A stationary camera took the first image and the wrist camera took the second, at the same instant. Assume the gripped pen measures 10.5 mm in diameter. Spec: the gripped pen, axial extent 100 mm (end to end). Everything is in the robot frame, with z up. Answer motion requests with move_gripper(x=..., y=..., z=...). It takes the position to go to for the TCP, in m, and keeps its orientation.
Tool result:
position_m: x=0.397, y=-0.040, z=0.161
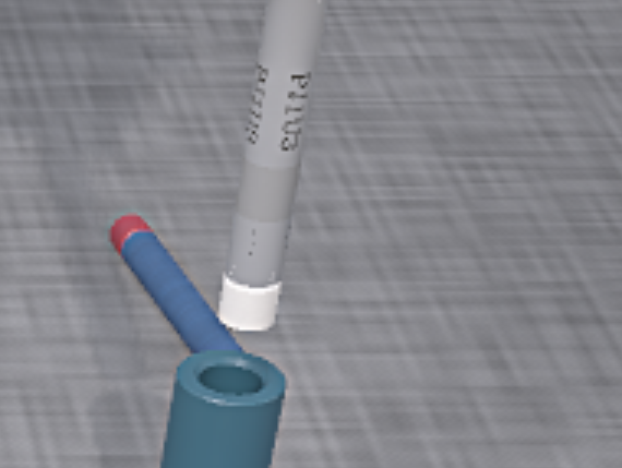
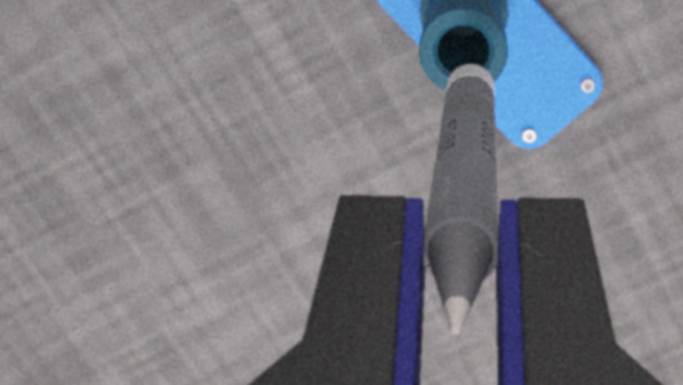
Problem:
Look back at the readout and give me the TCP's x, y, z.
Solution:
x=0.397, y=-0.040, z=0.161
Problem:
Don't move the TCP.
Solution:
move_gripper(x=0.397, y=-0.040, z=0.161)
